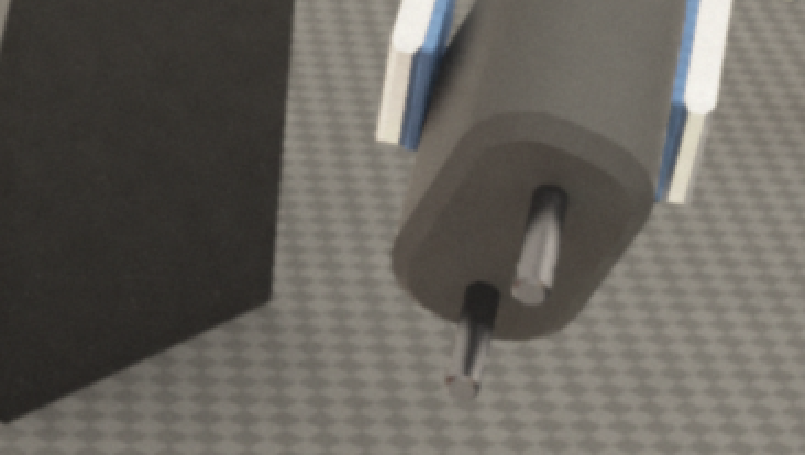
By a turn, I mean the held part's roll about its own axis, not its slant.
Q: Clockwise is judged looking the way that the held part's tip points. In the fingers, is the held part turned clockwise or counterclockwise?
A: counterclockwise
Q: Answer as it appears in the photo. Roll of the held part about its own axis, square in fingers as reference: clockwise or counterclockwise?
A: clockwise
